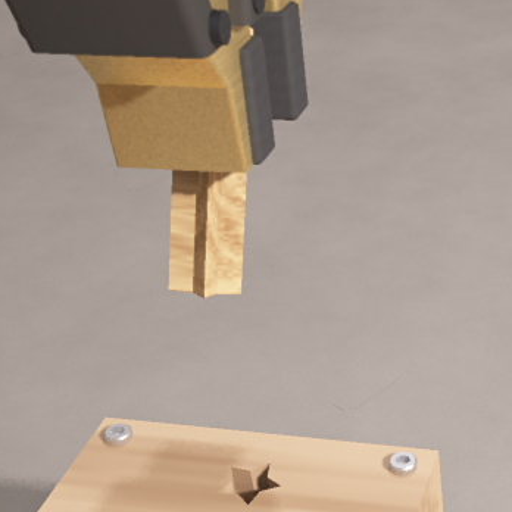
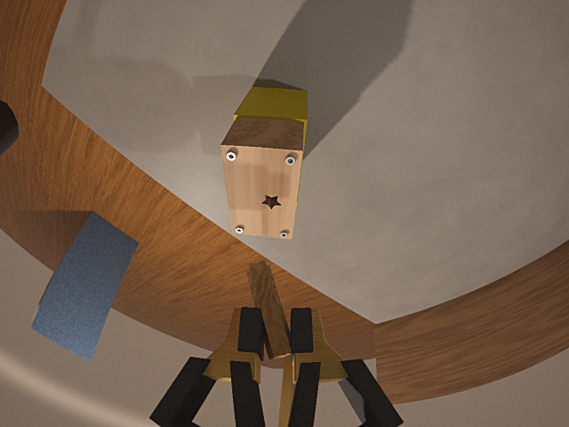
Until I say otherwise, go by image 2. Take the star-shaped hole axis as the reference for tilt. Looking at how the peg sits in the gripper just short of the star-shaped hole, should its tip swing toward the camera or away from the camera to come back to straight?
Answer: Its tip should swing 2° away from the camera.
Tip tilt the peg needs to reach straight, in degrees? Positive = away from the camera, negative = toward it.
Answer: +2°
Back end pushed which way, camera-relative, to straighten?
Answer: Toward the camera.
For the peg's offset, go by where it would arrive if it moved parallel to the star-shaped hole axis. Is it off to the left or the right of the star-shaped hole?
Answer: left
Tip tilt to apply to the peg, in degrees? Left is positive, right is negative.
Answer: -21°
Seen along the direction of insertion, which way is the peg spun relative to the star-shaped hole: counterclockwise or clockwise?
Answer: It's spun counterclockwise.
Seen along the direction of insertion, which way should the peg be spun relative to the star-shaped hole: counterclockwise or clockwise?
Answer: It should be spun clockwise.
